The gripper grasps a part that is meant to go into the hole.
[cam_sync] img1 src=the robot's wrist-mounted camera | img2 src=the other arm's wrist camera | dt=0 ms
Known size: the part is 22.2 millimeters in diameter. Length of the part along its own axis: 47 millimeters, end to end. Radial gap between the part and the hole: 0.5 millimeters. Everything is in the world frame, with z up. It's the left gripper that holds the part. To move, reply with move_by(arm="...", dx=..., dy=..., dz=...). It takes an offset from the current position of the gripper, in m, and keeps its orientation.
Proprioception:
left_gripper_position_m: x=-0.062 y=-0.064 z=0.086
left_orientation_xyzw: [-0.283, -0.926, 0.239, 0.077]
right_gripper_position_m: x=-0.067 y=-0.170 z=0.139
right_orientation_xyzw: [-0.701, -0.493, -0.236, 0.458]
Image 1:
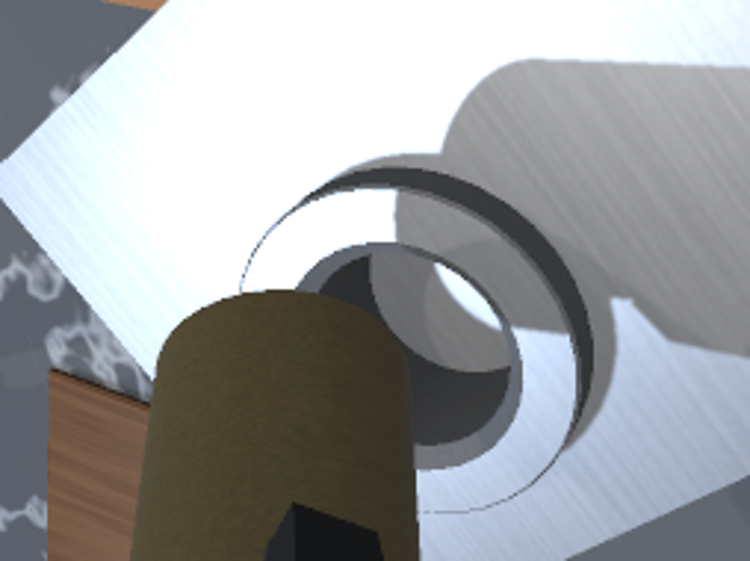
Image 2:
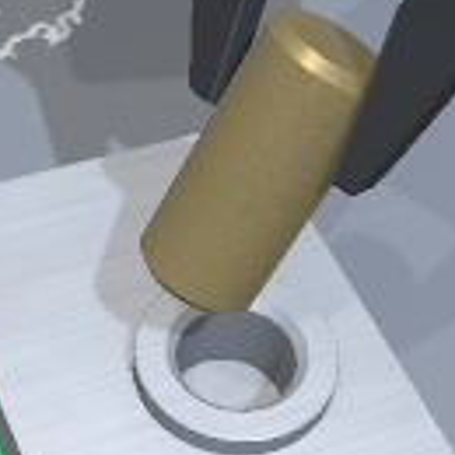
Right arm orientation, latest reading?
[-0.701, -0.493, -0.236, 0.458]
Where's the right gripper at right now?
x=-0.067 y=-0.170 z=0.139
